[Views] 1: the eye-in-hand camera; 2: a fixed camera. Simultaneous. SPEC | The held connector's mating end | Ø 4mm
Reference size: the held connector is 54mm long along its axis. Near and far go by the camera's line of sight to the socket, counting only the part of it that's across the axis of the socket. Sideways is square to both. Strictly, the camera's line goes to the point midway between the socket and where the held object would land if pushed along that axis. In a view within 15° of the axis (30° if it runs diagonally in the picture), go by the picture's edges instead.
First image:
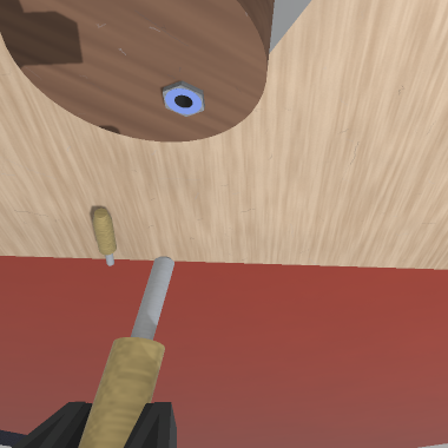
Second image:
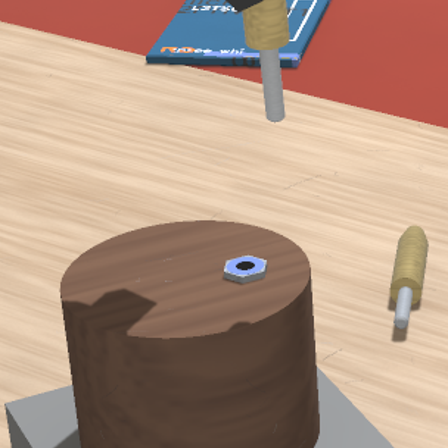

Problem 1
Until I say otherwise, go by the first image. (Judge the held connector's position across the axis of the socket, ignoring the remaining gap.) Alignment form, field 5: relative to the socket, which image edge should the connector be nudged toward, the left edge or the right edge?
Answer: Left edge
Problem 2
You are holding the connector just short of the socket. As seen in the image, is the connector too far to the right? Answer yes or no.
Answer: Yes
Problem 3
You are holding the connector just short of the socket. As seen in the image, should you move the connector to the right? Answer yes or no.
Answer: No
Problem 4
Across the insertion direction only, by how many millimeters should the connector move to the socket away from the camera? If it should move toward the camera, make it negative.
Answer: -10 mm
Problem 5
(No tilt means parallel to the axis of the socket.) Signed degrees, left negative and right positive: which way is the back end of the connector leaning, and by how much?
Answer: -3°
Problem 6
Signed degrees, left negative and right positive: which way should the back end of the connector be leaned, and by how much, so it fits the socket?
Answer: +3°
